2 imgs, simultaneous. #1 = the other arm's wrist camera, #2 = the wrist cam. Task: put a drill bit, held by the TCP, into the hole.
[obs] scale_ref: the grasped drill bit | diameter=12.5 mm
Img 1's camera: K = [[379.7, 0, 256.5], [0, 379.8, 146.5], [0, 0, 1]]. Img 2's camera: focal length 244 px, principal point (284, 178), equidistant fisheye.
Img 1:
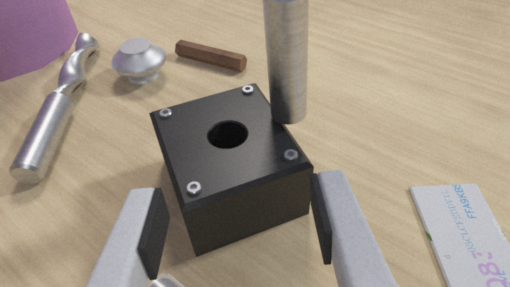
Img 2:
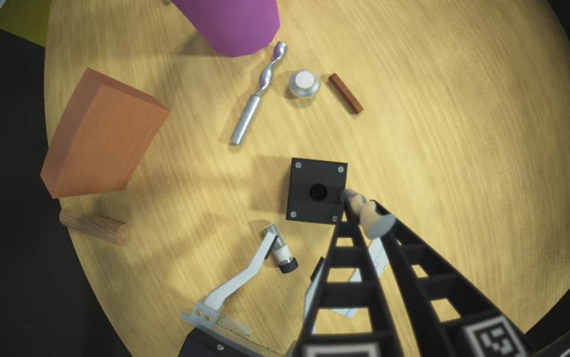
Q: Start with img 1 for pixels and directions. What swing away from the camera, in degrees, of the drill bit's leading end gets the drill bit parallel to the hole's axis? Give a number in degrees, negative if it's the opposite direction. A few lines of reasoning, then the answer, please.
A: Leading end at (288, 114)
30 mm back along its center line: (286, 38)
If it were straight, that would be at (291, 37)
The difference has a component of 1.0 px toward the camera
At about 1.81 px/mm, that's 1.0 / 1.81 = 0.6 mm
Its tail end leans asin(0.6 / 30) = 1° that way, so its leading end points away from the camera
Answer: -1
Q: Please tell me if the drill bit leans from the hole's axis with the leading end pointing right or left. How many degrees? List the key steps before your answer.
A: Leading end at (288, 114)
30 mm back along its center line: (286, 38)
If it were straight, that would be at (291, 37)
The difference has a component of 4.6 px left
At about 3.42 px/mm, that's 4.6 / 3.42 = 1.3 mm
Its tail end leans asin(1.3 / 30) = 2° that way, so its leading end points right
Answer: right, 2°
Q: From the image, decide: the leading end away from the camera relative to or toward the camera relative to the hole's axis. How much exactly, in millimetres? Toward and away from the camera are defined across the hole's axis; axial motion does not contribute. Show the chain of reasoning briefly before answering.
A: Leading end at (288, 114), hole at (227, 134)
Gap along the axis ≈ 0.8 mm
Pushed straight in, it lands at (288, 116)
Its miss has a component of 14.5 px away from the camera
Scale that way ≈ 1.97 px/mm
Offset = 14.5 / 1.97 = 7.4 mm
Answer: away, 7.4 mm
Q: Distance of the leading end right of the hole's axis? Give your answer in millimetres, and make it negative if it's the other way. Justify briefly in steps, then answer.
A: Leading end at (288, 114), hole at (227, 134)
Gap along the axis ≈ 0.8 mm
Pushed straight in, it lands at (288, 116)
Its miss has a component of 61.8 px right
Scale that way ≈ 2.9 px/mm
Offset = 61.8 / 2.9 = 21.3 mm
Answer: 21.3
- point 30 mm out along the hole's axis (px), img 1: (217, 57)
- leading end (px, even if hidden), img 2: (347, 196)
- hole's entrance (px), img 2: (318, 192)
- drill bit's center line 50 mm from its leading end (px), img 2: (358, 206)
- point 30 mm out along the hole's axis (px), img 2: (320, 197)
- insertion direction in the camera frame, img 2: [0.09, -0.03, 1.00]
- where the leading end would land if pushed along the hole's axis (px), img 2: (347, 196)
